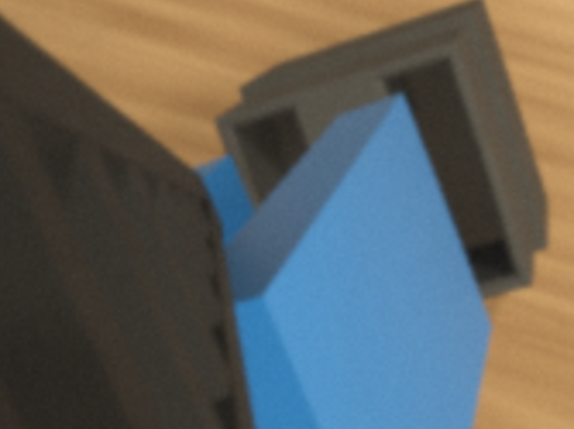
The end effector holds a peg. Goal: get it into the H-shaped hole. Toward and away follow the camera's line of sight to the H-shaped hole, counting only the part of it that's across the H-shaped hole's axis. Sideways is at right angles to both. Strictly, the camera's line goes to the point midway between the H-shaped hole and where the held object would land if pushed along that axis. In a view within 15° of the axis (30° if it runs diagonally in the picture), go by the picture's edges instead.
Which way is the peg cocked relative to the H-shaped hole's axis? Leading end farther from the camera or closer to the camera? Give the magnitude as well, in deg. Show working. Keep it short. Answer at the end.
Leading end at [331, 250]
30 mm back along its center line: [280, 334]
If it were straight, that would be at [284, 324]
The difference has a component of 10.9 px farther from the camera
At about 7.44 px/mm, that's 10.9 / 7.44 = 1.5 mm
Its tail end leans asin(1.5 / 30) = 3° that way, so its leading end points closer to the camera
=> 3° closer

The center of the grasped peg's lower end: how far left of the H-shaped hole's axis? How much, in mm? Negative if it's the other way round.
+1.6

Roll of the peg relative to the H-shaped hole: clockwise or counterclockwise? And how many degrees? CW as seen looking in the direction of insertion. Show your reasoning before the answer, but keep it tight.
Across its leading end, its midline runs from [283, 135] to [375, 360]
Matched to the H-shaped hole, that would run from [288, 133] to [371, 361]
So it's rolled about 2° counterclockwise
=> 2° counterclockwise

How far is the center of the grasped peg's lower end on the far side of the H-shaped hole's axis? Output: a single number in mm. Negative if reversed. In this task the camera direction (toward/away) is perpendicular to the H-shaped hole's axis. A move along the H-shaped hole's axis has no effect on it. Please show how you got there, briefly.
Leading end at [331, 250], H-shaped hole at [372, 202]
Gap along the axis ≈ 25.2 mm
Pushed straight in, it lands at [359, 205]
Its miss has a component of 9.1 px farther from the camera
Scale that way ≈ 5.72 px/mm
Offset = 9.1 / 5.72 = 1.6 mm
=> +1.6

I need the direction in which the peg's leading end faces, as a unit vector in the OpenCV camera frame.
[0.28, -0.27, 0.92]
